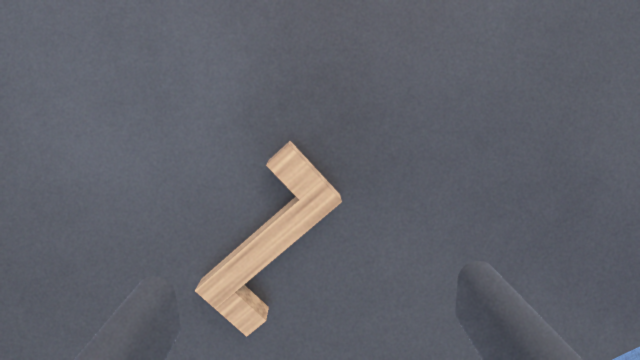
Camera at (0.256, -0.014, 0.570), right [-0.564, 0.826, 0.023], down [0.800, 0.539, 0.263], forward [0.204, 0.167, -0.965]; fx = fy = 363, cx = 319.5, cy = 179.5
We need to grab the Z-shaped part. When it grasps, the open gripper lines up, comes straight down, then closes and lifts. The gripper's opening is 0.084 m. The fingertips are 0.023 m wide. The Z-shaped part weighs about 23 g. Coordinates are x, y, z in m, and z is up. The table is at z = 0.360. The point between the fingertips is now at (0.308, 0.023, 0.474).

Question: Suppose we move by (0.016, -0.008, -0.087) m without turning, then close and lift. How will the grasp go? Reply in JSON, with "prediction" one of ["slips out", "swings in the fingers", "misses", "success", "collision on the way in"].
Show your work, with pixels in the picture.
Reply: Open fingertips: (208, 224) and (363, 217)
Their height above the table: 0.027 m
Way in: clear.
Between the pads: nothing. They close 0.013 m short of it.
Answer: {"prediction": "misses"}
